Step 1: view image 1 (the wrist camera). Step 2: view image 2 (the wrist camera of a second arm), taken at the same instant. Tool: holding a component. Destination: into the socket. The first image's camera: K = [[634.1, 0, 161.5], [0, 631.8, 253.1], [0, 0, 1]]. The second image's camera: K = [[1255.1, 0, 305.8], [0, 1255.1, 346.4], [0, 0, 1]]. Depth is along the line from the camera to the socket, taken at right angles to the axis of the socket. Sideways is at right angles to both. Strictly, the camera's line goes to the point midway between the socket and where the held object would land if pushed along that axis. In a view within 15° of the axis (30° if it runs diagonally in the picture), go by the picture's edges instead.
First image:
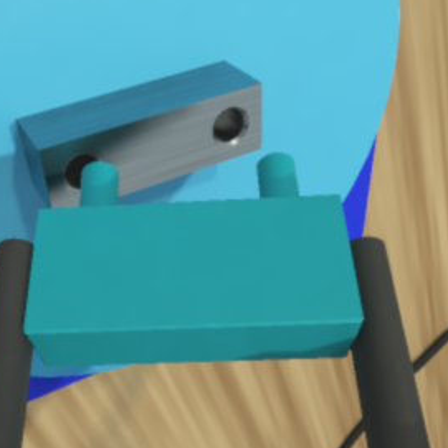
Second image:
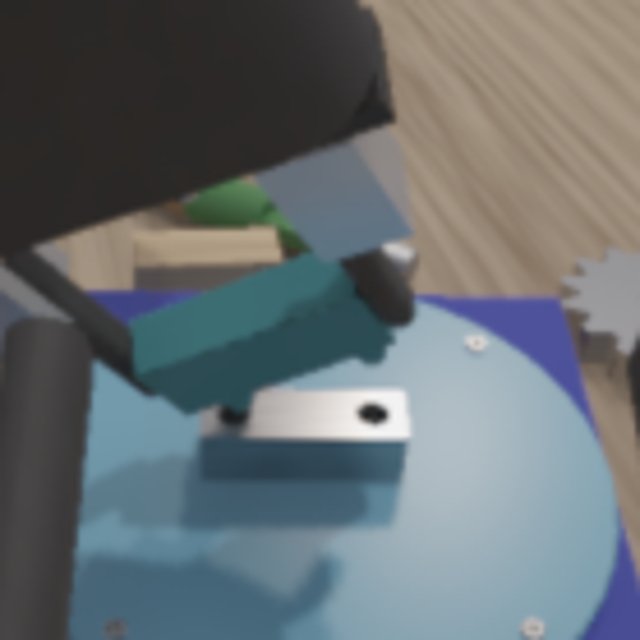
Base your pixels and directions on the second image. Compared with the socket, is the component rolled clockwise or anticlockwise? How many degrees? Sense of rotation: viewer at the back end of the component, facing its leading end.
4° anticlockwise

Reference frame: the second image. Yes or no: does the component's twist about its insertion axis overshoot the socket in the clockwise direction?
No

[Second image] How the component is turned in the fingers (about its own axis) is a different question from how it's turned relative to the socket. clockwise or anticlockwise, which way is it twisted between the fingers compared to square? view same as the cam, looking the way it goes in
anticlockwise

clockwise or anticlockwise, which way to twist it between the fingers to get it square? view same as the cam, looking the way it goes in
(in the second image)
clockwise

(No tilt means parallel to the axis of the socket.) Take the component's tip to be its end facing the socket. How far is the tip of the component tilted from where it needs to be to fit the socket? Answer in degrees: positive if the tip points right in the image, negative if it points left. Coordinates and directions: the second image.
+24°

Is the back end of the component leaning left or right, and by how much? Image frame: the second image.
Left, 24°

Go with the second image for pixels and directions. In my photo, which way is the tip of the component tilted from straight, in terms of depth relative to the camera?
Away from the camera

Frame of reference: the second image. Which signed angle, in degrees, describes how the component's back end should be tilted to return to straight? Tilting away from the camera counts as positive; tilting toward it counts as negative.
+24°
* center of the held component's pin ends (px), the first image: [187, 167]
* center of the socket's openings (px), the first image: [160, 149]
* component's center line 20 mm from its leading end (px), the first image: [190, 262]
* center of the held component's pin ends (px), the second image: [308, 376]
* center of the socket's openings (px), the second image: [303, 413]
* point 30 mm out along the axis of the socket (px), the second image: [310, 310]
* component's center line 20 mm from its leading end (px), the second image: [270, 339]
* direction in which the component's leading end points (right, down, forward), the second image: [0.39, 0.40, 0.83]
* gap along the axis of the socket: 10.2 mm
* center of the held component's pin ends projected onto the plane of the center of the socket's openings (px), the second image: [305, 410]
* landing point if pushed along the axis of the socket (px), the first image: [162, 144]

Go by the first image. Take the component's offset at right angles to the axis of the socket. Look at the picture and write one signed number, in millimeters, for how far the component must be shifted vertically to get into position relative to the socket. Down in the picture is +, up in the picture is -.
+1.0 mm
